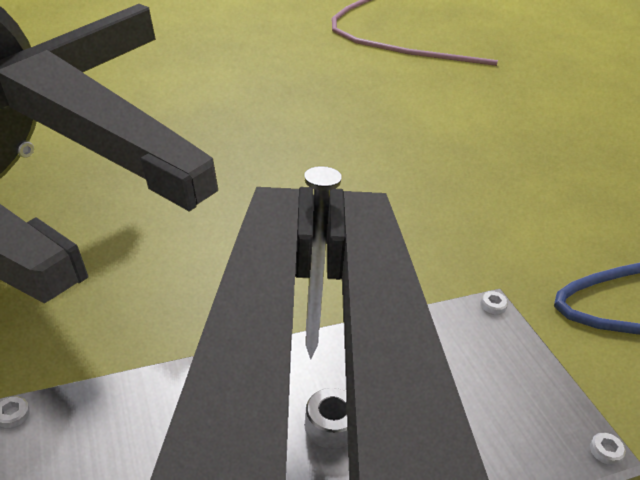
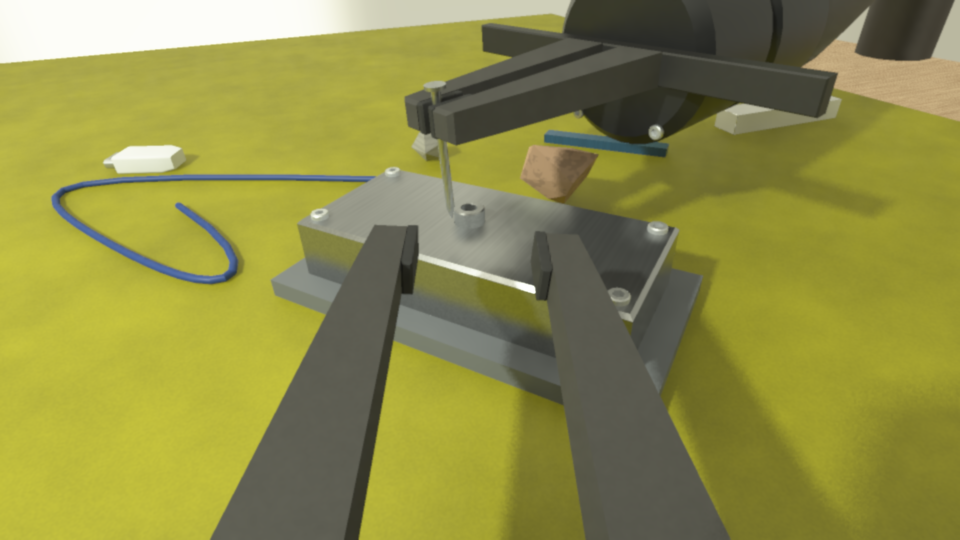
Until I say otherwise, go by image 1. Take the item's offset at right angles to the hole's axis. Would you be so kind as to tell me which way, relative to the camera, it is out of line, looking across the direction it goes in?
Away from the camera
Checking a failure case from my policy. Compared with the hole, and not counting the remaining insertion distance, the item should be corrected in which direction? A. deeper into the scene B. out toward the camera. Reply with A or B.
B
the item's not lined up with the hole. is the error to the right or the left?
to the left
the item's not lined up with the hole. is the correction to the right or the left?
to the right
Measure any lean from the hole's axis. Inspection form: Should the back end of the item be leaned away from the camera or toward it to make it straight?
The back end should be leaned 4° toward the camera.
